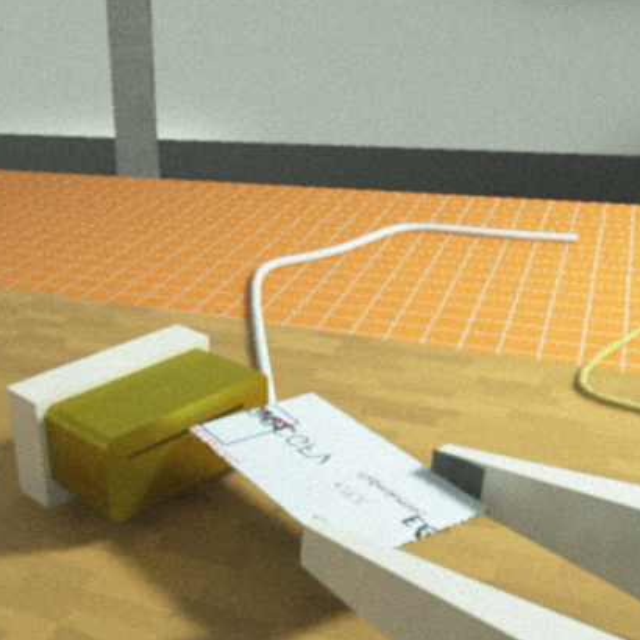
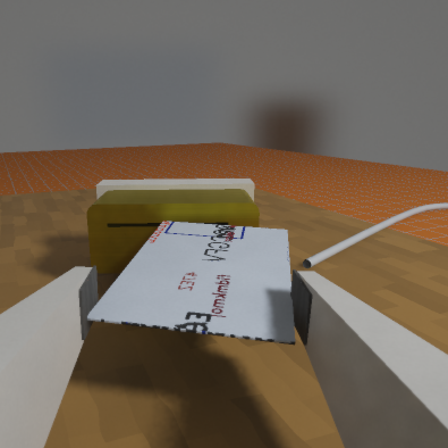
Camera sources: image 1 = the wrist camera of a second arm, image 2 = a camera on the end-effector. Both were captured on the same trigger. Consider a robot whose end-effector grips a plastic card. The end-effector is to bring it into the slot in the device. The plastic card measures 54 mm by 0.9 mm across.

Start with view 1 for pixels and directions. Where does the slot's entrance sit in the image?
[188, 430]
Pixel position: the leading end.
[252, 410]
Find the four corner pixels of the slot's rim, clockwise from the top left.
[129, 455], [242, 403], [242, 408], [129, 459]
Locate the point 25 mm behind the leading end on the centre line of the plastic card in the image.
[294, 442]
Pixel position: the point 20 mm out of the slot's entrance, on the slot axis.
[228, 450]
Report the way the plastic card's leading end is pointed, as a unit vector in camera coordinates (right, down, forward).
[-0.49, -0.44, 0.75]
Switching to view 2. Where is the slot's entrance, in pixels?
[167, 224]
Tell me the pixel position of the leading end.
[223, 225]
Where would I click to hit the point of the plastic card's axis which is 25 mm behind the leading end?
[216, 246]
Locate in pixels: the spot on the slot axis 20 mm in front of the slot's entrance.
[165, 237]
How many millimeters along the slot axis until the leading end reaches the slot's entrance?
7 mm
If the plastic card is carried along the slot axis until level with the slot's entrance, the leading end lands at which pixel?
[222, 221]
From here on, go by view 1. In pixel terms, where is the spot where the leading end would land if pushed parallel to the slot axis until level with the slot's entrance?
[238, 404]
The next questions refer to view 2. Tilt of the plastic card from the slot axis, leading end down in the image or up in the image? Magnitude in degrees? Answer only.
4° up
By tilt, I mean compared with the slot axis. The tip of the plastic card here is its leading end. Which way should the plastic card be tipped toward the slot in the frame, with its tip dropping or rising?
dropping
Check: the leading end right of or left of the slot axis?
Right
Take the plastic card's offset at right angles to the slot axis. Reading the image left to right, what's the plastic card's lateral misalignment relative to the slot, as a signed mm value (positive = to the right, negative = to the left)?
+25 mm
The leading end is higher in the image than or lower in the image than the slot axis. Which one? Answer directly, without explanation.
Higher
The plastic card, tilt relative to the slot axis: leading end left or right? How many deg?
11° right
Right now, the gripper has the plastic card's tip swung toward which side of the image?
Right
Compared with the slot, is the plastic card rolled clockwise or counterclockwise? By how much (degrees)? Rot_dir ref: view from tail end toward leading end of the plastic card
2° clockwise
